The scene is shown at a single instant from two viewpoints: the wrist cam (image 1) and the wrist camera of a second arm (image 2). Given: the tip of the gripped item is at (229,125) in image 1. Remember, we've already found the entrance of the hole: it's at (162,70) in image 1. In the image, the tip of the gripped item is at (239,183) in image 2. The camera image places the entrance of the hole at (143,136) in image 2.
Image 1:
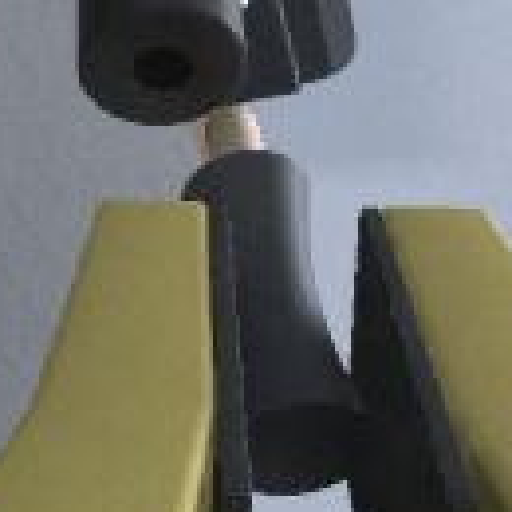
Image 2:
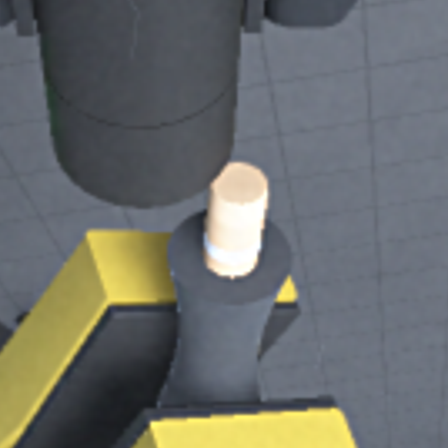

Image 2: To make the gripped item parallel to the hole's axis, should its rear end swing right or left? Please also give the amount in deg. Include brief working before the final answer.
Tip at (239,183)
20 mm back along its center line: (218,346)
If it were straight, that would be at (228,328)
The difference has a component of 9.9 px left
At about 11.54 px/mm, that's 9.9 / 11.54 = 0.9 mm
Its rear end leans asin(0.9 / 20) = 3° that way, so its tip points right
=> 3 degrees right

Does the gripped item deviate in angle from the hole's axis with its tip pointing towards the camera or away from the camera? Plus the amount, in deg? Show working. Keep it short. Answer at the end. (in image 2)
Tip at (239,183)
20 mm back along its center line: (218,346)
If it were straight, that would be at (228,328)
The difference has a component of 18.5 px towards the camera
At about 9.93 px/mm, that's 18.5 / 9.93 = 1.9 mm
Its rear end leans asin(1.9 / 20) = 5° that way, so its tip points away from the camera
=> 5 degrees away

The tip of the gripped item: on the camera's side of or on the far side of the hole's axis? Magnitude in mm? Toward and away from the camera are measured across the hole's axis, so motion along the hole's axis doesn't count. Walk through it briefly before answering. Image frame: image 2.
Image 2: tip at (239,183), hole at (143,136)
Image 1: tip at (229,125), hole at (162,70)
Let g be the gap along the axis, d the offset away from image 2's camera, and s the offset to the right in image 2
s ≈ 7.1 mm
In image 2 it looks 3.4 mm out along the axis: 0.64 g - 0.77 d + 0.04 s = 3.4
In image 1 it looks 4.7 mm out along the axis: 0.7 g + 0.19 d + 0.69 s = 4.7
Solving: g = 0.7 mm, d = -3.5 mm
=> 3.5 mm to the camera's side
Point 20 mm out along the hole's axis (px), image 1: (171,281)
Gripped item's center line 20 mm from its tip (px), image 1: (272,323)
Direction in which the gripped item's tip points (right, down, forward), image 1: [-0.13, -0.60, 0.79]
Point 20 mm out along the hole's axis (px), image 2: (148,289)
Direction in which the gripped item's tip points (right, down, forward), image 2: [0.07, -0.45, -0.89]
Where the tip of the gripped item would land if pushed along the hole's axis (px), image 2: (239,177)
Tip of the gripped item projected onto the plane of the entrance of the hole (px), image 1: (229,119)
